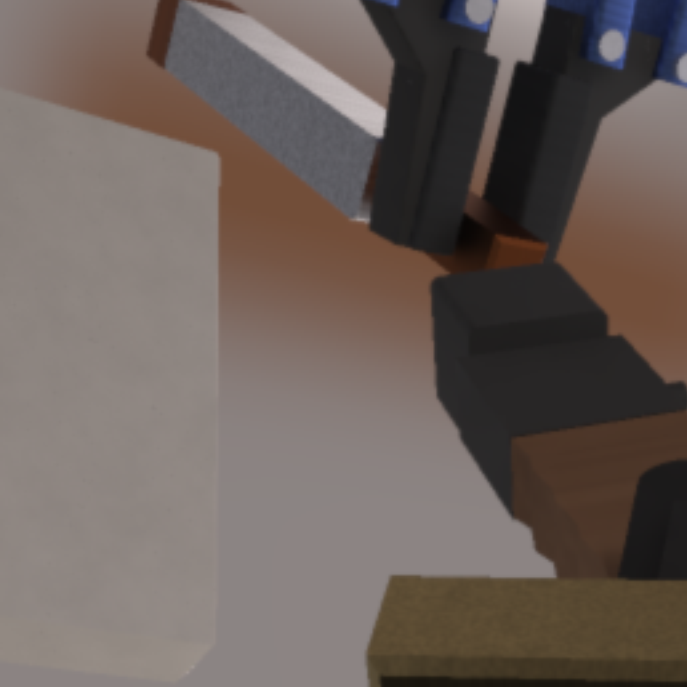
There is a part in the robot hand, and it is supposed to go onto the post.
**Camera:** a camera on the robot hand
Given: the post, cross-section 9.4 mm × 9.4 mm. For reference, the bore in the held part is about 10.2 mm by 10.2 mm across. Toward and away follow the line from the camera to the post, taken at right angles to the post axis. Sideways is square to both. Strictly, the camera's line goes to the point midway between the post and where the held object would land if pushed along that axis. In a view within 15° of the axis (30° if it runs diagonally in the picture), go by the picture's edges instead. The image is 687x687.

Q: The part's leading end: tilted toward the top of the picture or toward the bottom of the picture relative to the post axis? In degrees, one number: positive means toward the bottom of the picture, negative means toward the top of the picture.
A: -6

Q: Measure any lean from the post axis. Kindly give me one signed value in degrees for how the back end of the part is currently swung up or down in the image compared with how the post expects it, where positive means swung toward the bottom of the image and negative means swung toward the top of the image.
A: +6°

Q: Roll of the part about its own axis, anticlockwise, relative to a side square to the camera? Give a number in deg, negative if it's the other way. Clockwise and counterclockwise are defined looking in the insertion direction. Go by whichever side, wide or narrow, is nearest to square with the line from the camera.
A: -33

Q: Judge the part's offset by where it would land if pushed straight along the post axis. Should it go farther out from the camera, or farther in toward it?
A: Farther out from the camera, 32.3 mm.

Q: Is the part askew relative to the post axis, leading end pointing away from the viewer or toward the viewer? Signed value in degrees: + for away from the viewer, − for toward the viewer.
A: 9

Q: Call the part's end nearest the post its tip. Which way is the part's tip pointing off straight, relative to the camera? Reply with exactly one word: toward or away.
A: away

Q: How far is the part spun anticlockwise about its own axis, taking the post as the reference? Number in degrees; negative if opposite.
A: 20

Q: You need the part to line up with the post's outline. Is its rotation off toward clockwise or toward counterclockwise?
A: It's off toward counterclockwise.
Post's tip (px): (515,271)
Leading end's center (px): (498,331)
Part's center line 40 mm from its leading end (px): (619,486)
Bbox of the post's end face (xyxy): [486, 243, 544, 299]
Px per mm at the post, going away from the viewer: 5.6
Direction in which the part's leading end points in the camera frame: [-0.38, -0.49, 0.78]
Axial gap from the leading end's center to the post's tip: 49.0 mm
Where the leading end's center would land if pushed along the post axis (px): (327,194)
